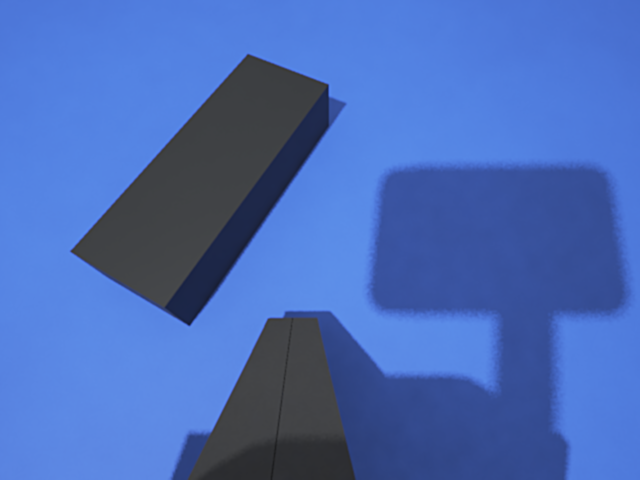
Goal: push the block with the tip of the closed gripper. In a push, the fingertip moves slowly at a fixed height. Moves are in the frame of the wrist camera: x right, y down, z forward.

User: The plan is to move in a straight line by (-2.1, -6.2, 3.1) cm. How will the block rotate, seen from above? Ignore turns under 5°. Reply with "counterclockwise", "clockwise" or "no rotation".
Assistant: counterclockwise

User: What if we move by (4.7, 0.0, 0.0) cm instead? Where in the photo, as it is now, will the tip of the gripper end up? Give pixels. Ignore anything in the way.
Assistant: (456, 325)

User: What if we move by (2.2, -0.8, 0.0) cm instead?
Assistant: (367, 299)

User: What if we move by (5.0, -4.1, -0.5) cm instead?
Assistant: (473, 179)

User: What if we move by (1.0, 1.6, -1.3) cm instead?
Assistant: (327, 397)
